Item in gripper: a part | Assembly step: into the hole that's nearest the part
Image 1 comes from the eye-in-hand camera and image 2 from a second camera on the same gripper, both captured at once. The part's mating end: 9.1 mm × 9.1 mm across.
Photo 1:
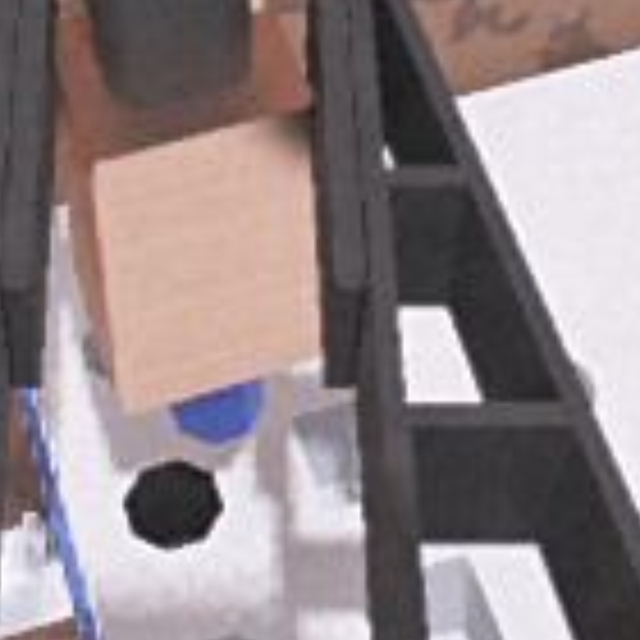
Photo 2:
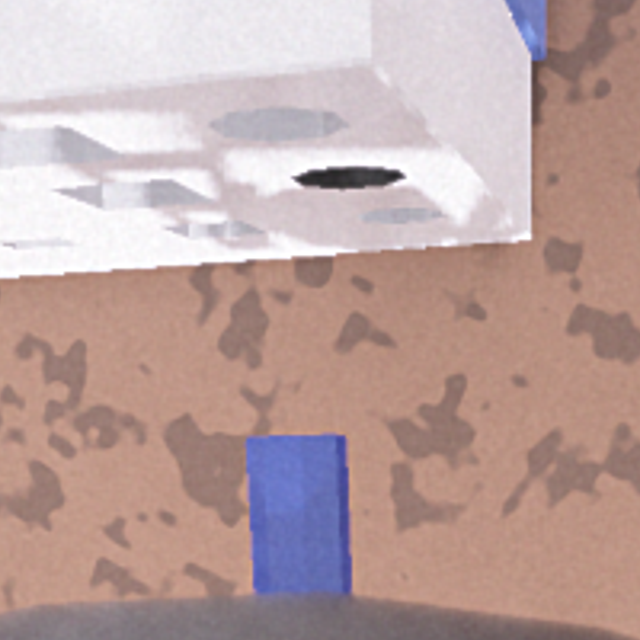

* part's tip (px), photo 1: [215, 404]
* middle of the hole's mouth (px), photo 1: [173, 504]
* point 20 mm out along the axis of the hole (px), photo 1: [157, 403]
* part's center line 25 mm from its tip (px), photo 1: [197, 251]
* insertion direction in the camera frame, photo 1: [0.08, 0.70, 0.71]
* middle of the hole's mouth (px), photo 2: [349, 177]
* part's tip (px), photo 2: [296, 436]
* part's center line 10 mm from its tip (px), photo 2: [301, 542]
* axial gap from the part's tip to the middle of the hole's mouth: 23.0 mm
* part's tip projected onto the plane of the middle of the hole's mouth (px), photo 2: [284, 174]
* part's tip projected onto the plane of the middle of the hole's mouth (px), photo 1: [229, 522]

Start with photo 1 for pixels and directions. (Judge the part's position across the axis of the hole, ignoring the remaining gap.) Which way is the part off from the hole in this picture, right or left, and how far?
Right, 5.7 mm

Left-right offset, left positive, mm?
-5.7 mm

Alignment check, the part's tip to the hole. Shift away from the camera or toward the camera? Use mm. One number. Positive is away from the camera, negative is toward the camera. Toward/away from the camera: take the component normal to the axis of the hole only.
3.0
